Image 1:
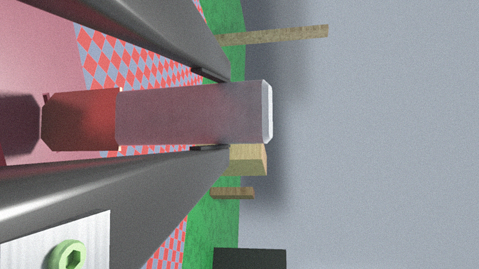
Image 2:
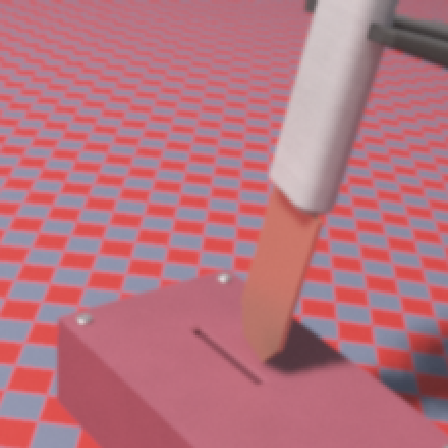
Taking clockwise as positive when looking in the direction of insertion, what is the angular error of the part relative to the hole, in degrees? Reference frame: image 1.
19°

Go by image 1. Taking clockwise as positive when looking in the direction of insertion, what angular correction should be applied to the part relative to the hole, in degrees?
-19°

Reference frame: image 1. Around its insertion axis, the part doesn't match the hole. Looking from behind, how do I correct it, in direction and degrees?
Counter-clockwise by 19°

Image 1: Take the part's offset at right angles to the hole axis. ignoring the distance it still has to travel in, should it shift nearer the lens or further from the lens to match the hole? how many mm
further from the lens, 7.7 mm

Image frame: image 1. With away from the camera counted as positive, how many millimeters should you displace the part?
7.7 mm

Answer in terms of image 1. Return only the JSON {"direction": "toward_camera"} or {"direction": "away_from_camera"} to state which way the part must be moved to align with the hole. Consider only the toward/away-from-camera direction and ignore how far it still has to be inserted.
{"direction": "away_from_camera"}

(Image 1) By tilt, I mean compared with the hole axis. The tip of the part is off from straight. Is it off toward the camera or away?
away

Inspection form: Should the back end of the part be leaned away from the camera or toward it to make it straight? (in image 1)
The back end should be leaned 8° away from the camera.

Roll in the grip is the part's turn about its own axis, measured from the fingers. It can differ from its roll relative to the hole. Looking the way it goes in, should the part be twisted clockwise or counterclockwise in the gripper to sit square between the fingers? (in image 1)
It should be twisted counterclockwise in the gripper.

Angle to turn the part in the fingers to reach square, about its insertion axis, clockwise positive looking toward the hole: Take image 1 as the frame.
-3°

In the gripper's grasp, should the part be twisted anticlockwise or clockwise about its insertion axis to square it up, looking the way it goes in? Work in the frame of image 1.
Anticlockwise
